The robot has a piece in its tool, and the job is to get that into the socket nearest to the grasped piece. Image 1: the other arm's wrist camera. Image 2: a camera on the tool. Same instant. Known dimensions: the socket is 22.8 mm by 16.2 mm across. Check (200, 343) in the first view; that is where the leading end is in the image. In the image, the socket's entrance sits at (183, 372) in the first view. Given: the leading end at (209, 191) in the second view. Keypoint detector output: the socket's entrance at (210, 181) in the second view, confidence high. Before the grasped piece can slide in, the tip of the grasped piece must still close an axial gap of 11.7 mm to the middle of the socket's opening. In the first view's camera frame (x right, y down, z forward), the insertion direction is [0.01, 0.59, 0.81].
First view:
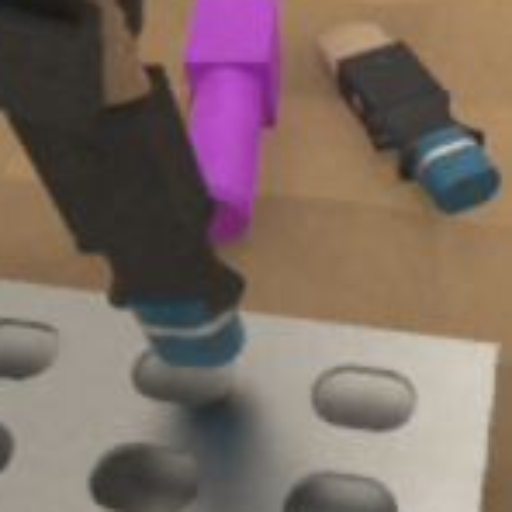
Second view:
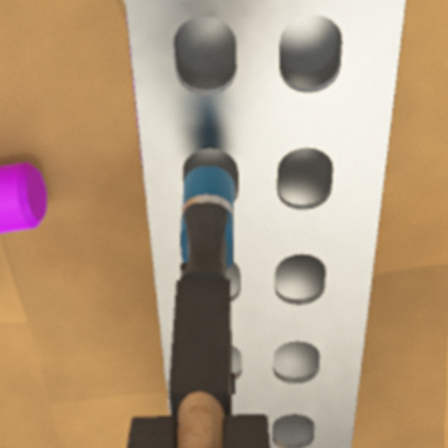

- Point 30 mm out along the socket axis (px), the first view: (155, 281)
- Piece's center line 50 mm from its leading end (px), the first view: (113, 152)
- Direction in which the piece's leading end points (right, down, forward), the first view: [0.14, 0.60, 0.78]
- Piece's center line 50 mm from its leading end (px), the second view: (203, 363)
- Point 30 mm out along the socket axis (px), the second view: (208, 256)
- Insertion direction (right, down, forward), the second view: [0.00, -0.54, 0.84]
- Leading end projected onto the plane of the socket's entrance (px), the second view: (210, 164)
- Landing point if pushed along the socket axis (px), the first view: (208, 375)
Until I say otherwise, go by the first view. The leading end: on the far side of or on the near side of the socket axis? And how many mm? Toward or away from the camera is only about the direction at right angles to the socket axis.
Near side, 2.8 mm
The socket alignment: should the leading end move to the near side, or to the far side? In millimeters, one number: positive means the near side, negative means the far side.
-2.8
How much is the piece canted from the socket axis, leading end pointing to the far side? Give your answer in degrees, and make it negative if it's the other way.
-4
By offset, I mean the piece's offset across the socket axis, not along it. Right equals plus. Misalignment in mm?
5.1 mm
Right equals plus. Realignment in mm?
-5.1 mm
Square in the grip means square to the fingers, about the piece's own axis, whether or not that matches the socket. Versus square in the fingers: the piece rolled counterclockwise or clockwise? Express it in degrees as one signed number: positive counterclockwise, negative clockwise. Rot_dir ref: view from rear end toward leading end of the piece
0
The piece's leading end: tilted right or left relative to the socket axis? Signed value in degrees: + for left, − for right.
-7
